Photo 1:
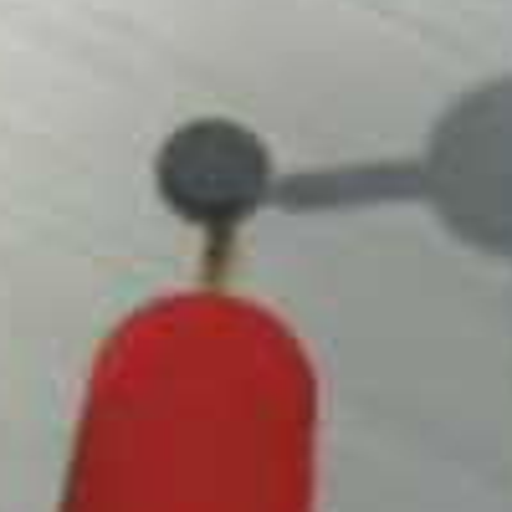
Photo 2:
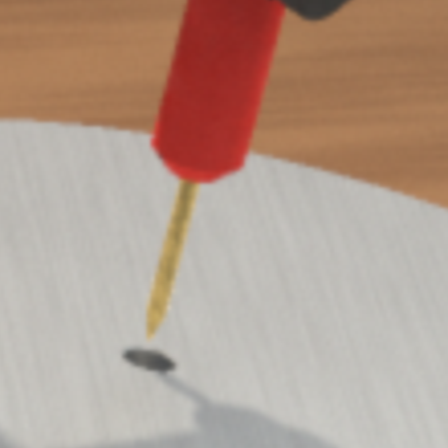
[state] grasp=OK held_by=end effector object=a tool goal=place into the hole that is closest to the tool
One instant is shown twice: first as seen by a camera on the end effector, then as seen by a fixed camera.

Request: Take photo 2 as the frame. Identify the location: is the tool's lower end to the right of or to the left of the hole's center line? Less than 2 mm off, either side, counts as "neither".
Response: neither

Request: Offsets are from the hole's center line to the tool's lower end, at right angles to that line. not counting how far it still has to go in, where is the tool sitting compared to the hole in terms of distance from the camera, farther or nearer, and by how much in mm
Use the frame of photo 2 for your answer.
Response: nearer, 1.2 mm

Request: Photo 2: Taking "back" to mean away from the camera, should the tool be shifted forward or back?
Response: back

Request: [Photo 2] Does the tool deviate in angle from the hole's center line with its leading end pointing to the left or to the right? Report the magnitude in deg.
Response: 0°

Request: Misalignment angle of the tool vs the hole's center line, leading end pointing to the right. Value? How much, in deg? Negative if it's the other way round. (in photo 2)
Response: 0
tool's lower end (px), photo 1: [225, 218]
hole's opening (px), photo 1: [214, 175]
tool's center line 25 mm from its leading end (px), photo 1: [193, 462]
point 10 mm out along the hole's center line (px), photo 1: [202, 256]
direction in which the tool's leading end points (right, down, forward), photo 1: [-0.02, -0.33, 0.94]
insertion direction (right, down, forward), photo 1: [-0.02, -0.33, 0.94]
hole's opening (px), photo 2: [149, 358]
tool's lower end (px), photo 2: [148, 340]
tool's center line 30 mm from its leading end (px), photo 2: [225, 47]
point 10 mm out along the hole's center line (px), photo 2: [174, 262]
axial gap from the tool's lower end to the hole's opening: 0.23 cm
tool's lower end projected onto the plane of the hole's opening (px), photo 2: [143, 362]
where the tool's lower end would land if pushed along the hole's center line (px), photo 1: [228, 200]
